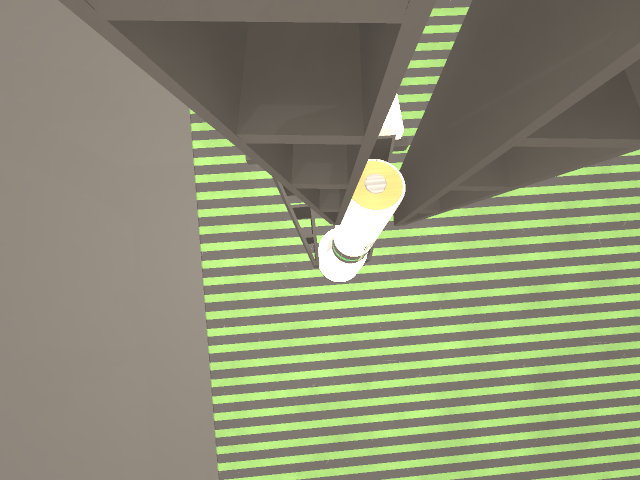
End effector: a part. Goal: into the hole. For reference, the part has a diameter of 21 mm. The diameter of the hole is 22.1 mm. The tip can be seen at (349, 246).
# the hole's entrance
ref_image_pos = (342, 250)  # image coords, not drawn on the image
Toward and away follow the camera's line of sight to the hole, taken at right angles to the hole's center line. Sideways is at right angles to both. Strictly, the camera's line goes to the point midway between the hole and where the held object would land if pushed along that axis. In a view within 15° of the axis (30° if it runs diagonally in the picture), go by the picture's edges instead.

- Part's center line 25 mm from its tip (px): (356, 231)
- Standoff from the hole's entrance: 22 mm
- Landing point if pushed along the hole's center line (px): (345, 256)
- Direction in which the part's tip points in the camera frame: [0.00, 0.31, 0.95]
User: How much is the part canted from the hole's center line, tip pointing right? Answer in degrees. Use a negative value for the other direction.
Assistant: 0.0
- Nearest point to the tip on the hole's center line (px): (346, 239)
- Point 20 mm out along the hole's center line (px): (346, 240)
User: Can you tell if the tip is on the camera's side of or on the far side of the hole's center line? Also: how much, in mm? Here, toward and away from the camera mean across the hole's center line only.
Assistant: 3 mm to the camera's side
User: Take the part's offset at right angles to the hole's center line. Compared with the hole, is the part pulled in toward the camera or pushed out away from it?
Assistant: Pulled in
